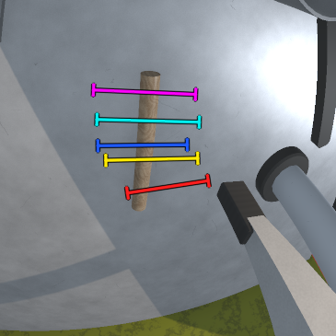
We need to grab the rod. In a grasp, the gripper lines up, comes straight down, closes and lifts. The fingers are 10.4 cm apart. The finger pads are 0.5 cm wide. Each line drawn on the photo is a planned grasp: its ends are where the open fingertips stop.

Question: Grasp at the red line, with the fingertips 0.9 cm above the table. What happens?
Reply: It's held firmly, and lifts cleanly.
